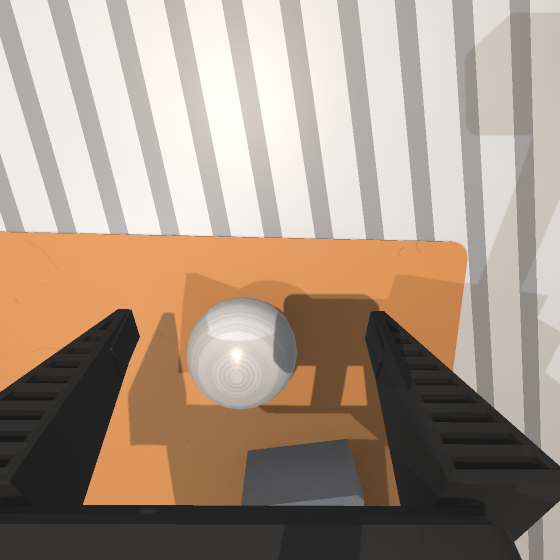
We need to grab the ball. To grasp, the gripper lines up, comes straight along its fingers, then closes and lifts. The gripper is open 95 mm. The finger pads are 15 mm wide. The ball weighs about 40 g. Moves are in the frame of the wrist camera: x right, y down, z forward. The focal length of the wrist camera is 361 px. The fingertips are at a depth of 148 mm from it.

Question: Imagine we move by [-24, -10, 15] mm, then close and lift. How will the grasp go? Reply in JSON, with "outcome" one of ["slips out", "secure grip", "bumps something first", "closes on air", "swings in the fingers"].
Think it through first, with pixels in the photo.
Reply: Open fingertips: [95, 296] and [306, 298]
Their height above the table: 25 mm
Way in: clear.
The fingers overlap it by 31 mm from their tips.
They meet a corner or a slope.
That's too steep for friction to hold.
Answer: {"outcome": "slips out"}
